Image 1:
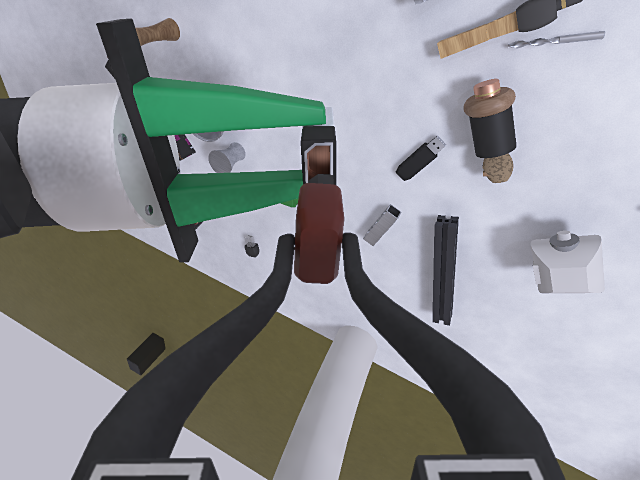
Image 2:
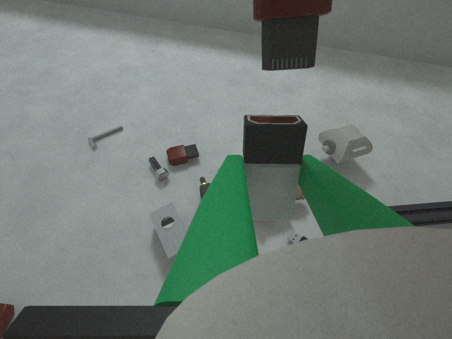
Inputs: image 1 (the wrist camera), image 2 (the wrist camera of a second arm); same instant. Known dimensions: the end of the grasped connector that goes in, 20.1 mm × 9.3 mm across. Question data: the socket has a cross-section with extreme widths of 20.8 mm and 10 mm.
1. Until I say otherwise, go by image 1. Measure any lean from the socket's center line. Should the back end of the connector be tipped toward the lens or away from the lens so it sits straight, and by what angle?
Away from the lens, 4°

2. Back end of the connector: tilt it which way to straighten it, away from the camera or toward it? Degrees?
Away from the camera, 4°

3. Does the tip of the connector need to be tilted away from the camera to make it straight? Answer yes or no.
no

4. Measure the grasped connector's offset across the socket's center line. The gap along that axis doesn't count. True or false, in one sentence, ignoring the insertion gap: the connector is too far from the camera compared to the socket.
True, it is too far from the camera.

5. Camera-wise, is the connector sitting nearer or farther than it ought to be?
farther

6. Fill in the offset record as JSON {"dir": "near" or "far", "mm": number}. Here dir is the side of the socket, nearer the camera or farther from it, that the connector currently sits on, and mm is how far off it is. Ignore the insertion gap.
{"dir": "far", "mm": 3.3}

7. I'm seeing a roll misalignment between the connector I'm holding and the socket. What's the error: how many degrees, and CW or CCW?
5° CW

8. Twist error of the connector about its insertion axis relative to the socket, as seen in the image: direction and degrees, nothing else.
clockwise 5°
